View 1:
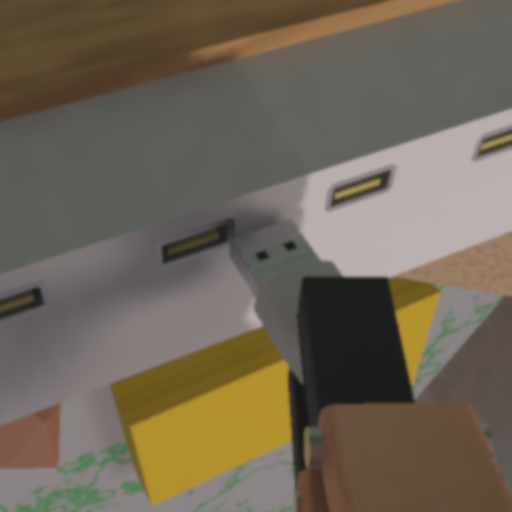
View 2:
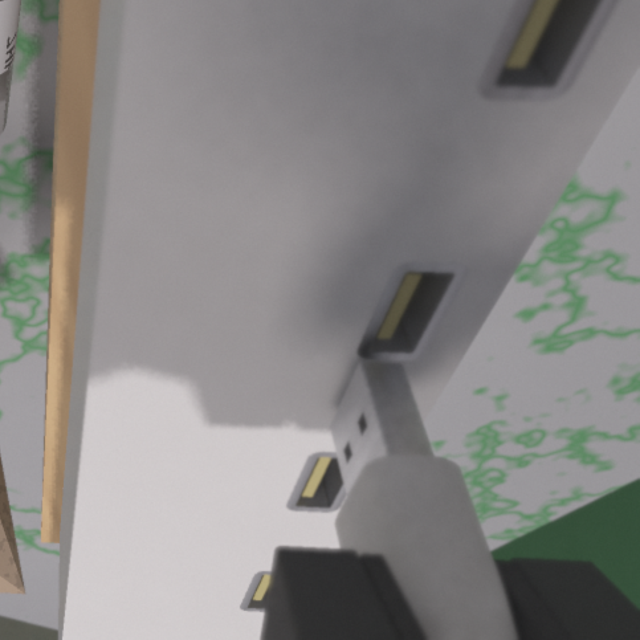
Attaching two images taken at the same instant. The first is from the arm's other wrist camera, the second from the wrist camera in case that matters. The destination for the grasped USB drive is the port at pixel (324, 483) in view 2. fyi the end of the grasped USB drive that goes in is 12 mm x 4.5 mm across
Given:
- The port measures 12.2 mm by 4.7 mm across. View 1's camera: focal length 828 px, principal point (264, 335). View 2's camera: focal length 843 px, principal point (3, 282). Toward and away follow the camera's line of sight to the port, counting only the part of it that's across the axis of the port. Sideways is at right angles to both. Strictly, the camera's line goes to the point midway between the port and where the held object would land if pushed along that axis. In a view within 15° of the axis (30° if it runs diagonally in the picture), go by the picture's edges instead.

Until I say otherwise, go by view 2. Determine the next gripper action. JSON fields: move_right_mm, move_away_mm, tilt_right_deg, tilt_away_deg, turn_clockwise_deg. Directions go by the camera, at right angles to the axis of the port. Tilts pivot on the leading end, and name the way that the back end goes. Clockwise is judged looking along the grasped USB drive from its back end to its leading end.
{"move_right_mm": -6.8, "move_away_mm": 20.3, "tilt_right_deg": 0, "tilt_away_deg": 0, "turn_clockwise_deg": 0}
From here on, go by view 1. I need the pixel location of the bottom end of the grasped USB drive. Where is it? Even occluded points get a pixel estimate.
(260, 236)
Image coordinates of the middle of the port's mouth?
(360, 187)
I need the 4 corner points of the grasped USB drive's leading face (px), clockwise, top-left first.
(229, 238), (291, 217), (289, 235), (228, 256)
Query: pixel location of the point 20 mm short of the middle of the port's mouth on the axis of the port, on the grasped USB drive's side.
(422, 264)
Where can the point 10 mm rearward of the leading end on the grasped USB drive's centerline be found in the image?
(287, 277)
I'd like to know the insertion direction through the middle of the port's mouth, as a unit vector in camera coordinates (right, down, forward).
[-0.46, -0.73, 0.50]
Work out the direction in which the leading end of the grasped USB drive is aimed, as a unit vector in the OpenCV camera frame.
[-0.46, -0.73, 0.50]
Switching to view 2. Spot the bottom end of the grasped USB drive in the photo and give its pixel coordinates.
(364, 395)
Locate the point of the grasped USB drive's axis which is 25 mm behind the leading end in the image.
(431, 624)
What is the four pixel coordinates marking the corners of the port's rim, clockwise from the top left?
(318, 456), (356, 458), (330, 508), (294, 506)
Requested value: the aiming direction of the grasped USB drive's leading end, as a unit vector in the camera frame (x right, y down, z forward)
[0.06, -0.72, 0.69]
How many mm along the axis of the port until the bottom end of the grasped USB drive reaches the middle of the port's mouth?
1.8 mm
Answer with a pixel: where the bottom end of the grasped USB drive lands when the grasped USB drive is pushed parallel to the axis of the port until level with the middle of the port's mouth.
(360, 381)
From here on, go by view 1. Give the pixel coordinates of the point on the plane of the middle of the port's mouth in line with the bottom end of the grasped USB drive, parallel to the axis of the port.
(255, 229)
